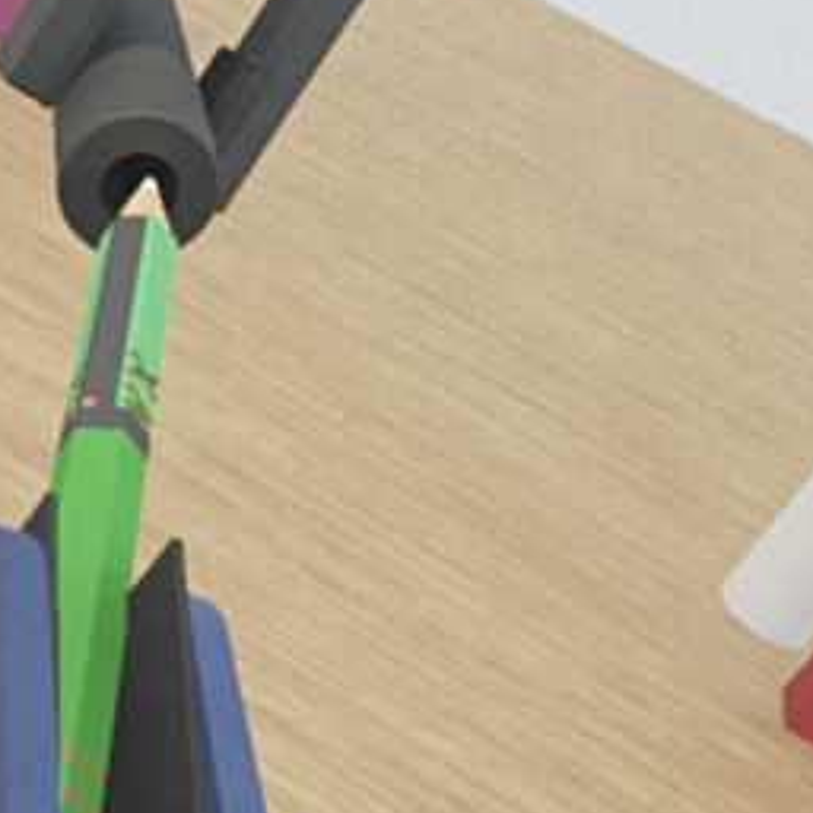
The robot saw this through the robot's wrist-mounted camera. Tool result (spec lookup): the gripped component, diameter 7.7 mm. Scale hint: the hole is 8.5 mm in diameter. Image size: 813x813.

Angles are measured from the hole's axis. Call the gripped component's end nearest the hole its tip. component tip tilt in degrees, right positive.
10
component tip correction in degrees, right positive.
-10
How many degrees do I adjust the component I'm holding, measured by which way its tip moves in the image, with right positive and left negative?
-10°
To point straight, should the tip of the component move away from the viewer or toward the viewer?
away
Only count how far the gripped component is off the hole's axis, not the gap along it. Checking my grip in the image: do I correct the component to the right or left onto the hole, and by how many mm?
Left, 1 mm
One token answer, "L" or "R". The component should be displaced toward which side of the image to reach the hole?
L
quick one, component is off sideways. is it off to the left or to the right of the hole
to the right
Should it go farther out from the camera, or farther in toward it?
Farther out from the camera, 1 mm.
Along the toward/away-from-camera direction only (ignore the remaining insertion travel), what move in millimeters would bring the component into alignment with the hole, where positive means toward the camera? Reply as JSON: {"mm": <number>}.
{"mm": -1}
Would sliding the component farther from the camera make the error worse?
No
